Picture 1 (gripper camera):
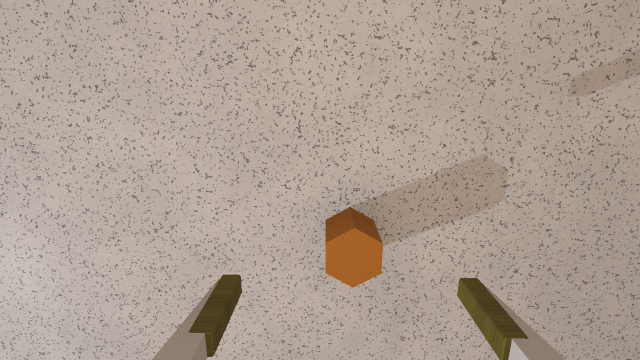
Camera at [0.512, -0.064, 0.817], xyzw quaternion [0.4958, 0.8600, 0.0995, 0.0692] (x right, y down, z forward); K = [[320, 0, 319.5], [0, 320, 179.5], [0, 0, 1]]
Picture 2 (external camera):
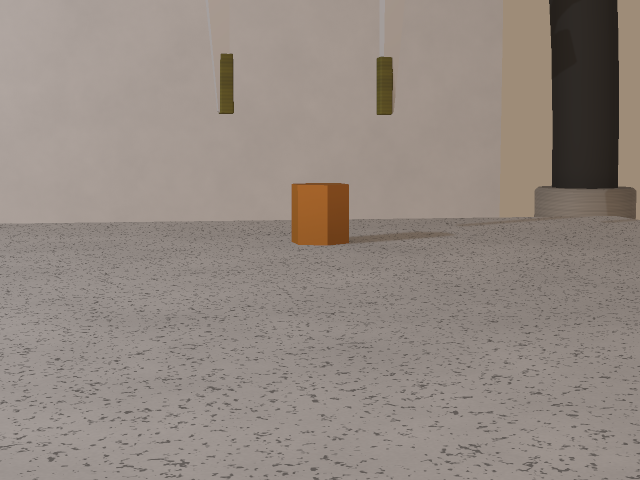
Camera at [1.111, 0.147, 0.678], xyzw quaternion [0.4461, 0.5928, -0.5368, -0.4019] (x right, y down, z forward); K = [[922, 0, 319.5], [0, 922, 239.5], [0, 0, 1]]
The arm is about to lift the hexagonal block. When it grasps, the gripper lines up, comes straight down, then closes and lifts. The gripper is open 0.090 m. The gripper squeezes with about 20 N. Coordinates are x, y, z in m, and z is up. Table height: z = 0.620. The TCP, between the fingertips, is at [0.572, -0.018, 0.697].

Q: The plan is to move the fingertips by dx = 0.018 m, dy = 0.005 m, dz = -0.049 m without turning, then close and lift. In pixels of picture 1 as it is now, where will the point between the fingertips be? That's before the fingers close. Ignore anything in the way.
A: [334, 265]

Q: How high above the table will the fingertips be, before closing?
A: 0.028 m

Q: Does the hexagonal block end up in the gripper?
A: Yes

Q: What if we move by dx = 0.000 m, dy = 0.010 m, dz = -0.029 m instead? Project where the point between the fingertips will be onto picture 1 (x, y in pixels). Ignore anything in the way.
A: [361, 262]

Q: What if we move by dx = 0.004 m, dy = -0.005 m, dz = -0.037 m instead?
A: [331, 248]

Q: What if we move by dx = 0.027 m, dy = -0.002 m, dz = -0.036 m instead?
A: [315, 285]

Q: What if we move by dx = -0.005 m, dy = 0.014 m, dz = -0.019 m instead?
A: [377, 268]
